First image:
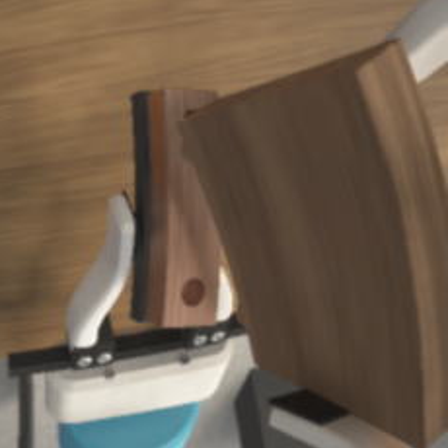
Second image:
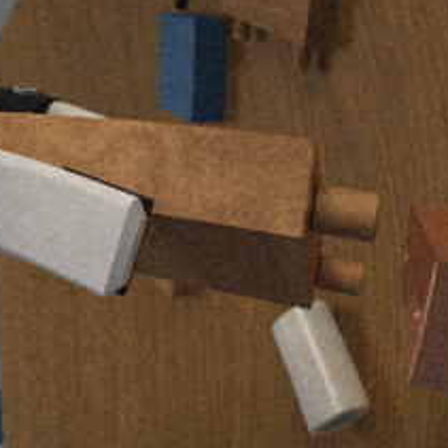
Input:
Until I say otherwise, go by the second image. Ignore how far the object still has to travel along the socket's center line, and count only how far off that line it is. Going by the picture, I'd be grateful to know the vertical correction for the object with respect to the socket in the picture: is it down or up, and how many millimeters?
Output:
Down, 2 mm
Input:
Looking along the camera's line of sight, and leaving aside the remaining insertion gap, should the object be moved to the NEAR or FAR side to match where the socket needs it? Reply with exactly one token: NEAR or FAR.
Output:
FAR
